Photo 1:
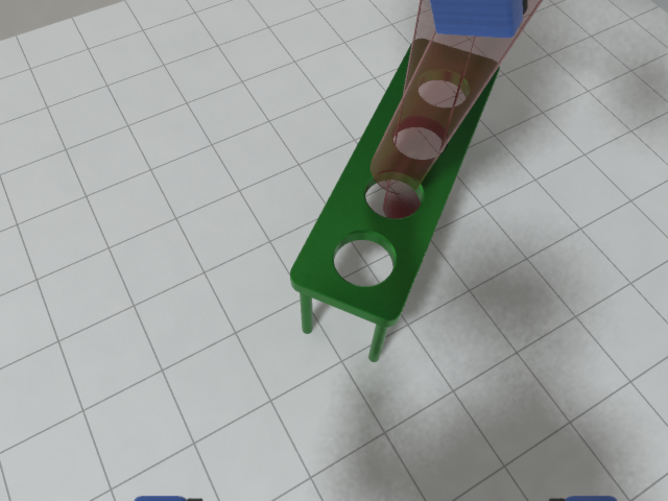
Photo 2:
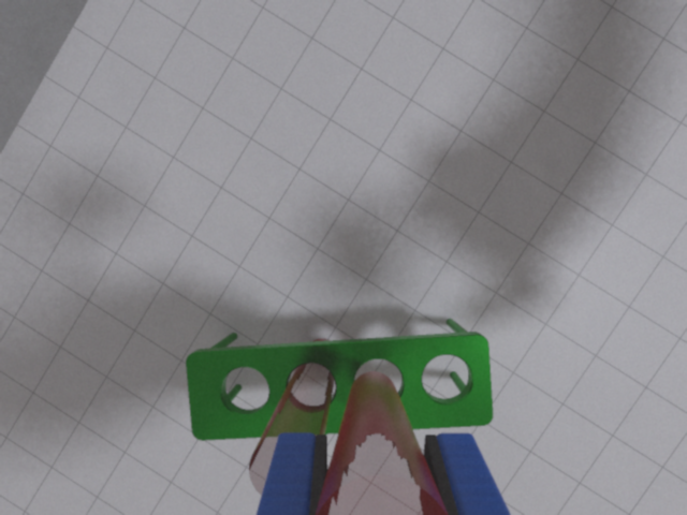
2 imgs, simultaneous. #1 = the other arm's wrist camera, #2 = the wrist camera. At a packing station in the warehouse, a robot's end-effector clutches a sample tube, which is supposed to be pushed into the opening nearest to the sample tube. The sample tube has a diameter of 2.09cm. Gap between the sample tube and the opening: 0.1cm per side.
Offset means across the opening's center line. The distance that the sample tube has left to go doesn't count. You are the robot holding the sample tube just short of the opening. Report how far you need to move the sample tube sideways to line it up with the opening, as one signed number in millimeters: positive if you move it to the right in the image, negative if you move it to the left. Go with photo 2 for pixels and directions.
+3.0 mm

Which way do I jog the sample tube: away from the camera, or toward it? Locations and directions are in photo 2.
toward

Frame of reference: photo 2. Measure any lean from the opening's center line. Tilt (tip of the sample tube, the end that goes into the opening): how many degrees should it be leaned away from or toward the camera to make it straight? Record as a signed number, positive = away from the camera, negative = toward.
-12°

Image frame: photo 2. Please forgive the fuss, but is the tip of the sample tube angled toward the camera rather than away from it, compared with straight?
No

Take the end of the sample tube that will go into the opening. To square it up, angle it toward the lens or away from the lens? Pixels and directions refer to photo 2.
Toward the lens
